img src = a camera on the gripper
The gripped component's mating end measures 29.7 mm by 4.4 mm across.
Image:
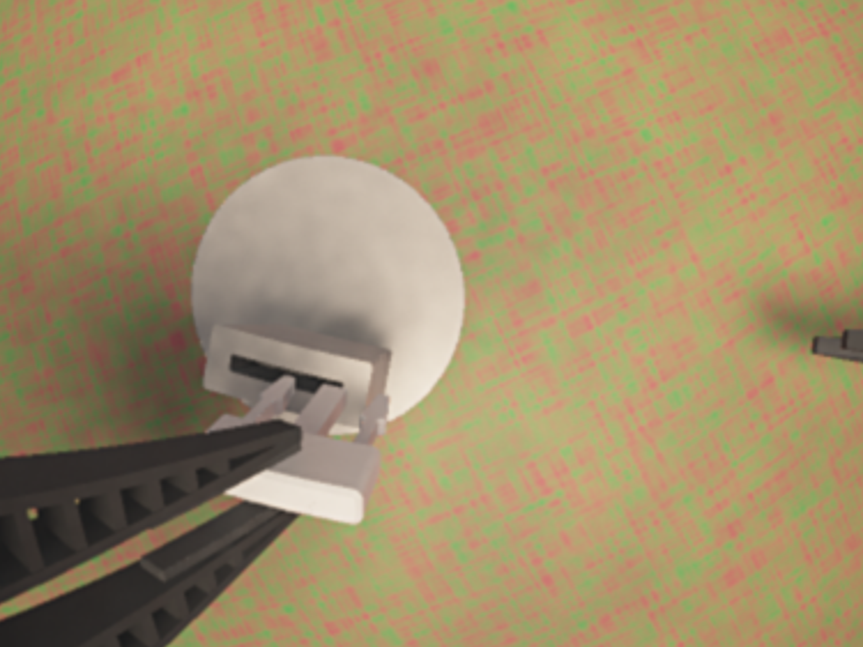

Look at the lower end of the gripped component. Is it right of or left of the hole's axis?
Right
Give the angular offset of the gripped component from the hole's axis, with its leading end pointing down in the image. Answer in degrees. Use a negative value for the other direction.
-16
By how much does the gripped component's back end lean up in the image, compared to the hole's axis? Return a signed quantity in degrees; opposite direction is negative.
-16
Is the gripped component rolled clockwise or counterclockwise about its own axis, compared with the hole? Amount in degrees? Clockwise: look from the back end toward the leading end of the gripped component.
4° counterclockwise
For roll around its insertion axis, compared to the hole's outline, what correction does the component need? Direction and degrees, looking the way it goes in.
Clockwise 4°
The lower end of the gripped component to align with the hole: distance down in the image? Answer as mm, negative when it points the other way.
-2.6
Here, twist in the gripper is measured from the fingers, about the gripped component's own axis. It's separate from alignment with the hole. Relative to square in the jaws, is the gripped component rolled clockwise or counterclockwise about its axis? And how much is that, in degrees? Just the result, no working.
4° clockwise
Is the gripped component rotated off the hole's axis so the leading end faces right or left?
Right
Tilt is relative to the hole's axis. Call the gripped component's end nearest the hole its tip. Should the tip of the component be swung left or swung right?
It should be swung left.
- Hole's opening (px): [284, 377]
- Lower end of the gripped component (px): [335, 394]
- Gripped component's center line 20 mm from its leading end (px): [311, 428]
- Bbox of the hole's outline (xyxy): [227, 353, 344, 400]
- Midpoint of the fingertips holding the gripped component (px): [293, 463]
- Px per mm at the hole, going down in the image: 3.9
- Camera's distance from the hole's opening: 16.4 cm
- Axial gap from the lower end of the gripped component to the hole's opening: 4.5 mm
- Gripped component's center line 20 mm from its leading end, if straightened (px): [319, 405]
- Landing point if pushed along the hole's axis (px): [338, 392]
